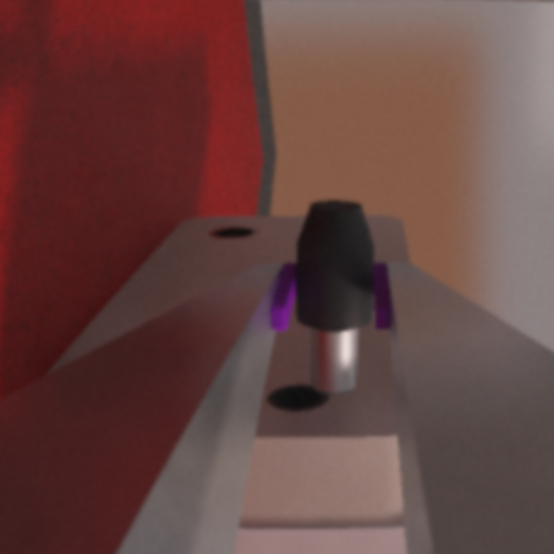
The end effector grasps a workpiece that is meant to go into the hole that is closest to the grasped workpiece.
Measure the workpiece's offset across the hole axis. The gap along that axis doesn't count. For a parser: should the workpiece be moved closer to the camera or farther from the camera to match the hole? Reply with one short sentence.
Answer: It should be moved farther from the camera.

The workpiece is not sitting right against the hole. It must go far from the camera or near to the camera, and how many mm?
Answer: Far from the camera, by 5 mm.

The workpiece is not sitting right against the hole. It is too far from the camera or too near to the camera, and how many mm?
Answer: Too near to the camera, by 5 mm.

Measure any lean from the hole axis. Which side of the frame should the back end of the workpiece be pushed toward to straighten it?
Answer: Left

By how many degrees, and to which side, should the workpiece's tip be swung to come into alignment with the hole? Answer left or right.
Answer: 2 degrees, right

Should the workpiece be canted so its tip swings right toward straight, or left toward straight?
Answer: Right

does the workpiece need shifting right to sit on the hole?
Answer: no

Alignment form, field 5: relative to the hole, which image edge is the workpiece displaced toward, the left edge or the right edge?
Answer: Right edge

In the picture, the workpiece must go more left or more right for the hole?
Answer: More left
